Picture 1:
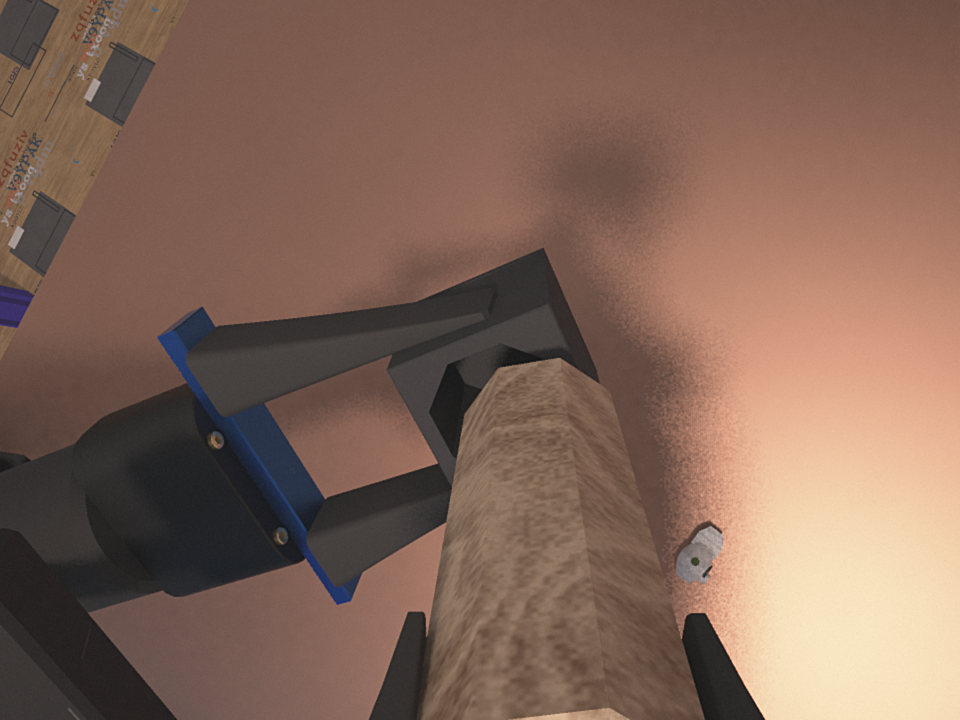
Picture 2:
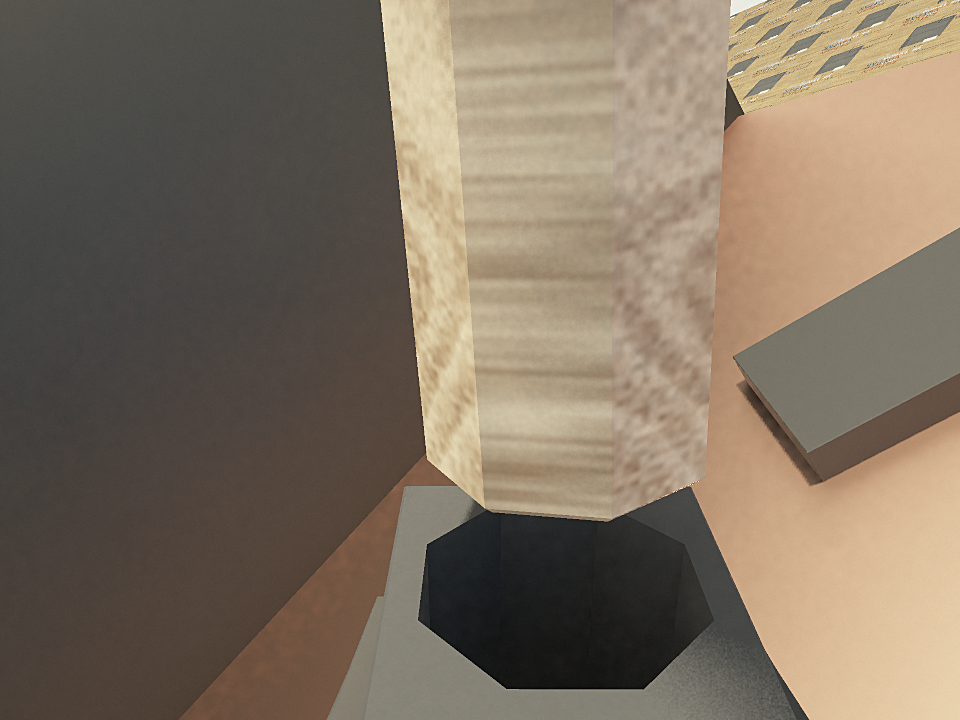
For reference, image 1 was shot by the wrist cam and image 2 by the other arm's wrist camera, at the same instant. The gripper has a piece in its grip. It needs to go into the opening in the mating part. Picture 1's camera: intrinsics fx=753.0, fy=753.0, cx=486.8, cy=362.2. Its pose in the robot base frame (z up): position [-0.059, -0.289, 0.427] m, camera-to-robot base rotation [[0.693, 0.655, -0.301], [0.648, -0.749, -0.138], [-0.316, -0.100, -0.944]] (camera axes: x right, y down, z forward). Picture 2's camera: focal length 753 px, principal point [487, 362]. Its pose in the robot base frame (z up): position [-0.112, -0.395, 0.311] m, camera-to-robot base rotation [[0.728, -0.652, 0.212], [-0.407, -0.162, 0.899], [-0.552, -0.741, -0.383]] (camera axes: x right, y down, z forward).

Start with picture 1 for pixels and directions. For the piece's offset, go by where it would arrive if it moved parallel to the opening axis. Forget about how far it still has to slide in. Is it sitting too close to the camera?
Yes

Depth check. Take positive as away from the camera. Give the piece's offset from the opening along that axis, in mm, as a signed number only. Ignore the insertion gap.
-2.6

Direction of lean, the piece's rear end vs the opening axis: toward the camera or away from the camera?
toward

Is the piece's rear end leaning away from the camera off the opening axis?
no

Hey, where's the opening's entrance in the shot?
[502, 411]

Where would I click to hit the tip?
[541, 427]

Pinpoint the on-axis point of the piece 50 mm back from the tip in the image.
[549, 559]

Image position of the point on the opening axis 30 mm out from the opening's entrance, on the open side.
[499, 479]

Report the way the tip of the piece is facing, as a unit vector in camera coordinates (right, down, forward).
[0.04, -0.35, 0.94]

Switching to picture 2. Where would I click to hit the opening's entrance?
[560, 579]

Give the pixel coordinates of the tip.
[567, 449]

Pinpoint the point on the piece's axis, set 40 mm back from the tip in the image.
[560, 114]

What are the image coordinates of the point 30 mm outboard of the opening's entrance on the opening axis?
[571, 348]

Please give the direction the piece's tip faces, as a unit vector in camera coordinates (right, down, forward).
[0.06, 0.93, 0.37]

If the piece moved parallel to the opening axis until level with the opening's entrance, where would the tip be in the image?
[563, 532]

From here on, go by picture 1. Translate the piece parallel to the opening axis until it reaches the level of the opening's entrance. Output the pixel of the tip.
[540, 402]
